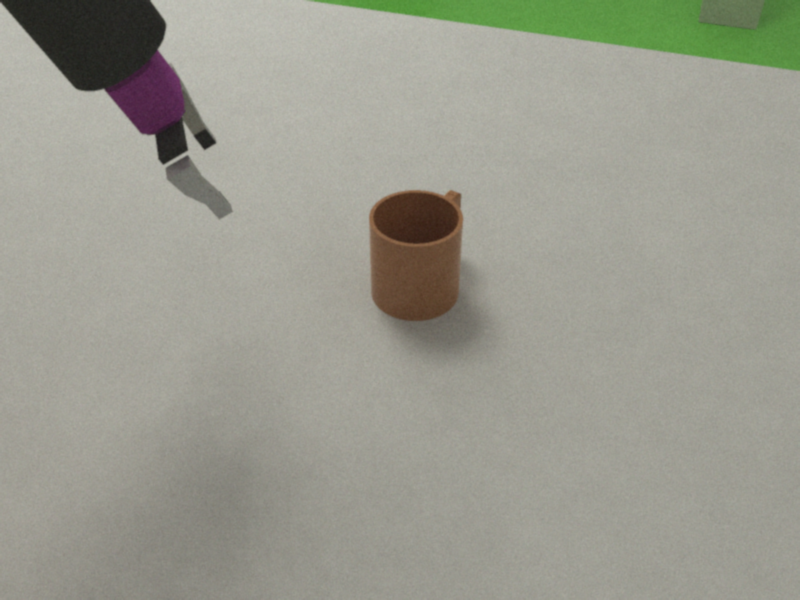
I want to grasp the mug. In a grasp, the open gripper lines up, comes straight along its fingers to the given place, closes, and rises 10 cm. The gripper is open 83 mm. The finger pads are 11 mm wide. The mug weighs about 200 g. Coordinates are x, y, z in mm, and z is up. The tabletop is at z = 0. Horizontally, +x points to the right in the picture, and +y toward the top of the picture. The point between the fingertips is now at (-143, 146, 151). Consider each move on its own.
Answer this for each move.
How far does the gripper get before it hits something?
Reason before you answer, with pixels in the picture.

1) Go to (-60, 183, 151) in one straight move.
Path of the gripper's tip: (217, 176) to (334, 149)
Height above the table: 151 mm to 151 mm
Nothing is in the way.
Answer: All the way

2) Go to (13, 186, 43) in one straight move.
Path of the gripper's tip: (217, 176) to (428, 258)
Height above the table: 151 mm to 43 mm
After 154 mm, a finger hits the mug at (381, 210).
Answer: About 154 mm

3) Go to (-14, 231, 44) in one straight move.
Path of the gripper's tip: (217, 176) to (396, 225)
Height above the table: 151 mm to 44 mm
After 143 mm, a finger hits the mug at (377, 241).
Answer: About 143 mm

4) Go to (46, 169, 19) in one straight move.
Path of the gripper's tip: (217, 176) to (466, 293)
Height above the table: 151 mm to 19 mm
After 142 mm, a finger hits the mug at (371, 218).
Answer: About 142 mm
